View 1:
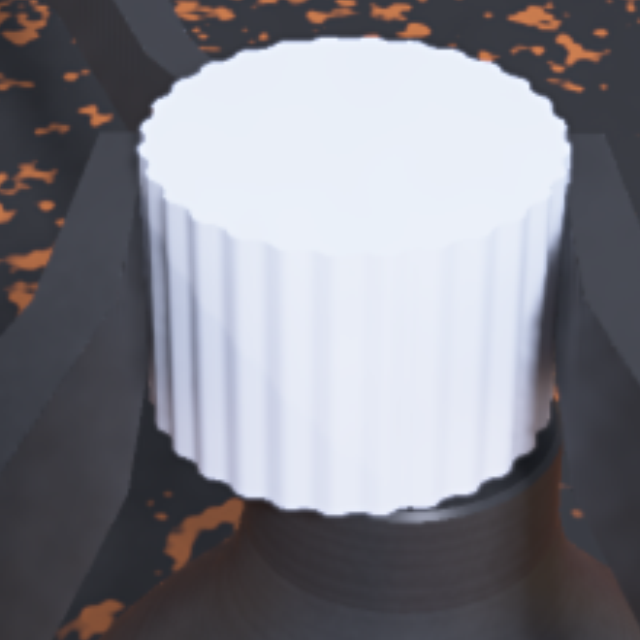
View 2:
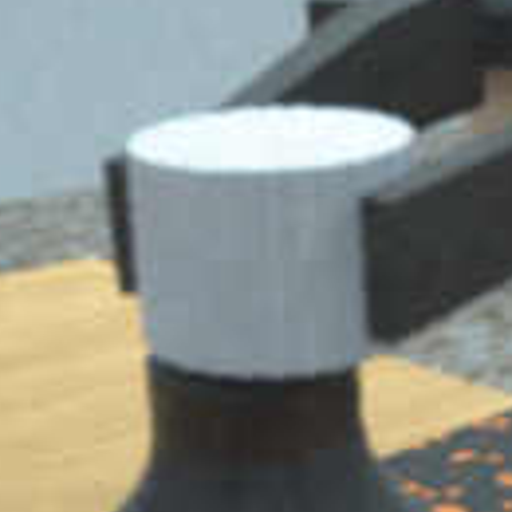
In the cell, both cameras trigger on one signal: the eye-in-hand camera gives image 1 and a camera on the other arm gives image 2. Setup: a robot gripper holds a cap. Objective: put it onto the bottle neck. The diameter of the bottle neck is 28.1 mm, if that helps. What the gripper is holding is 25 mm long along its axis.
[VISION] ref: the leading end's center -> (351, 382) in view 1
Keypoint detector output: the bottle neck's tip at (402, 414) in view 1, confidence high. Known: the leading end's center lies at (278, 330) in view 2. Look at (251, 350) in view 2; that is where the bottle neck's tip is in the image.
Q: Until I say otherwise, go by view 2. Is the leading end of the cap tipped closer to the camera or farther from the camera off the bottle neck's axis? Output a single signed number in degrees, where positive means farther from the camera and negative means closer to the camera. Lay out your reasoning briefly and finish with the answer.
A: Leading end at (278, 330)
20 mm back along its center line: (271, 174)
If it were straight, that would be at (269, 176)
The difference has a component of 1.5 px farther from the camera
At about 2.16 px/mm, that's 1.5 / 2.16 = 0.7 mm
Its tail end leans asin(0.7 / 20) = 2° that way, so its leading end points closer to the camera
Answer: -2
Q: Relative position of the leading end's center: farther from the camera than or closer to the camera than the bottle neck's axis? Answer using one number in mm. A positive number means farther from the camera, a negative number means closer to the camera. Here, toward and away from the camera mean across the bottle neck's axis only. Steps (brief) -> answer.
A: View 2: leading end at (278, 330), bottle neck at (251, 350)
View 1: leading end at (351, 382), bottle neck at (402, 414)
Let g be the gap along the axis, d the offset away from view 2's camera, and s the offset to the right in view 2
s ≈ 3.6 mm
In view 2 it looks 2.3 mm out along the axis: 0.94 g + 0.35 d = 2.3
In view 1 it looks 2.7 mm out along the axis: 0.81 g - 0.46 d - 0.36 s = 2.7
Solving: g = 3.4 mm, d = -2.6 mm
Answer: -2.6
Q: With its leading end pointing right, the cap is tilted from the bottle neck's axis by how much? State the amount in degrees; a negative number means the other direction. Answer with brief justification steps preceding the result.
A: Leading end at (278, 330)
20 mm back along its center line: (271, 174)
If it were straight, that would be at (269, 176)
The difference has a component of 2.1 px right
At about 8.16 px/mm, that's 2.1 / 8.16 = 0.3 mm
Its tail end leans asin(0.3 / 20) = 1° that way, so its leading end points left
Answer: -1
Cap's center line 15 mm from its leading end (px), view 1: (353, 236)
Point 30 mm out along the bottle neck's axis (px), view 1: (406, 109)
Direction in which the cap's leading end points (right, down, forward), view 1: [-0.01, 0.87, 0.49]
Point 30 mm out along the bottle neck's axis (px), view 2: (236, 119)
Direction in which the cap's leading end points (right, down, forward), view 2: [0.04, 0.91, 0.42]
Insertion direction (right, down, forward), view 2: [0.05, 0.89, 0.45]
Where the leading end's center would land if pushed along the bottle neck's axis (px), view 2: (280, 355)
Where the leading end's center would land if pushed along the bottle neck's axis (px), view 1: (351, 415)
